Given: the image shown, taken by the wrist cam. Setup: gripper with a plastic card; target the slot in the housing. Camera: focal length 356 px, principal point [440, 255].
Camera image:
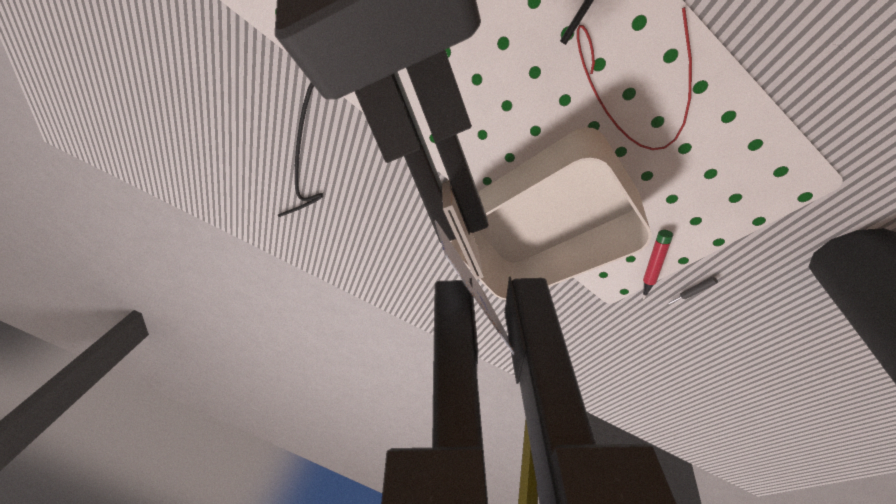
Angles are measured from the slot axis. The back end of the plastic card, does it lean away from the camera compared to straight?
No

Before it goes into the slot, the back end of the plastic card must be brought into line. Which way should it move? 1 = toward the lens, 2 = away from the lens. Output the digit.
2

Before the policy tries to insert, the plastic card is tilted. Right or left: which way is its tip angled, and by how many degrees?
Left, 5 degrees

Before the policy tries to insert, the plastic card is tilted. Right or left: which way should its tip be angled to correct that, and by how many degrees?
Right, 5 degrees

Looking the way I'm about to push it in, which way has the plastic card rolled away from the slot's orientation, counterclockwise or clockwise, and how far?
Counterclockwise, 11°.

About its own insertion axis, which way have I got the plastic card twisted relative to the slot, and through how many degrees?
Counterclockwise, through 11 degrees.

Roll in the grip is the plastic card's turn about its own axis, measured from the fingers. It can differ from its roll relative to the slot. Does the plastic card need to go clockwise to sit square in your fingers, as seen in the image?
Yes

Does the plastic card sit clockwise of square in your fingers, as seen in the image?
No

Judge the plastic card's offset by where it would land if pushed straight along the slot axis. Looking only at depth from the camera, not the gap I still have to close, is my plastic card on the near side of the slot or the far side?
It's on the near side.

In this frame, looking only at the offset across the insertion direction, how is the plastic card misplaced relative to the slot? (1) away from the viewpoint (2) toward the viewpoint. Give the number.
2

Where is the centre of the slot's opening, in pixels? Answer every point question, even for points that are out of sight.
[464, 245]

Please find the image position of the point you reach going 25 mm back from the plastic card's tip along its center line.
[465, 269]

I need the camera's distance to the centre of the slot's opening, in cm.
22.8 cm

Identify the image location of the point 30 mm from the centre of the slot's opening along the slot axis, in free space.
[468, 274]

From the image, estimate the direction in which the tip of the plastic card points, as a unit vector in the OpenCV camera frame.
[-0.06, -0.23, 0.97]

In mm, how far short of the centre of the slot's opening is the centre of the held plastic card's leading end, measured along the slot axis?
16.5 mm

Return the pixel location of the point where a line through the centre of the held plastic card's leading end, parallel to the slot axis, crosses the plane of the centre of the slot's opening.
[458, 242]

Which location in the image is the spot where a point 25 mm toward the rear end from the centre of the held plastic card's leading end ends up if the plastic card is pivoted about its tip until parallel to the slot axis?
[463, 284]

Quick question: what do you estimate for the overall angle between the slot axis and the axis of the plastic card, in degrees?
21 deg
